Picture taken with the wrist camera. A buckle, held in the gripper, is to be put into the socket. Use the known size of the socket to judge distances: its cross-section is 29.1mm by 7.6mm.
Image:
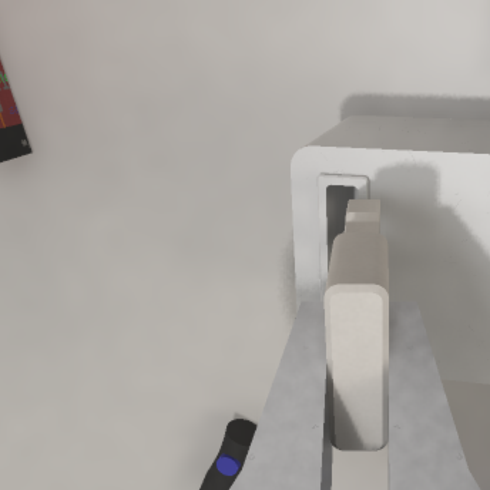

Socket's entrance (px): (342, 246)
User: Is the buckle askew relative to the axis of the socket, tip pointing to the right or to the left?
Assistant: Left
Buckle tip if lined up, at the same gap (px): (339, 250)
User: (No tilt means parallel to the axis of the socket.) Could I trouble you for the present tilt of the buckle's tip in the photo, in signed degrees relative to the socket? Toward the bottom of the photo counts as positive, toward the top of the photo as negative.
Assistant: -4°
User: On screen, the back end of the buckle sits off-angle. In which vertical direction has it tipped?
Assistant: Down
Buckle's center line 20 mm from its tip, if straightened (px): (343, 286)
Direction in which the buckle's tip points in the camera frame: [0.00, -0.43, 0.90]
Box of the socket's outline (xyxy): [325, 184, 359, 303]
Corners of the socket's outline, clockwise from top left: (325, 184), (358, 186), (359, 303), (328, 301)
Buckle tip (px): (365, 252)
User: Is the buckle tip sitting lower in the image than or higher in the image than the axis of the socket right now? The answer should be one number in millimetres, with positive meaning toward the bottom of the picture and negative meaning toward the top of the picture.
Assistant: 0
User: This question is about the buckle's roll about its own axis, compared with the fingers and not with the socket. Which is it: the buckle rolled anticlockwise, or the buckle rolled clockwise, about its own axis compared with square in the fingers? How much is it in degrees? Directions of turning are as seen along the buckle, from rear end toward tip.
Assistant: 0°
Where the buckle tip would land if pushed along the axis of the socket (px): (368, 247)
